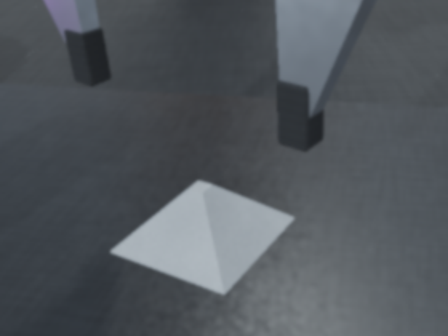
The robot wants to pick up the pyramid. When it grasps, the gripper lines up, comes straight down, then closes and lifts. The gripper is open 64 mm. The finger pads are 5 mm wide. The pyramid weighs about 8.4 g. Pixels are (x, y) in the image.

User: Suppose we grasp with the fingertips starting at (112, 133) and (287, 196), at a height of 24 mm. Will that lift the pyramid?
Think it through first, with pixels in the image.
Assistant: Way in: clear.
Between the pads: nothing. They close 8 mm short of it.
Answer: No.
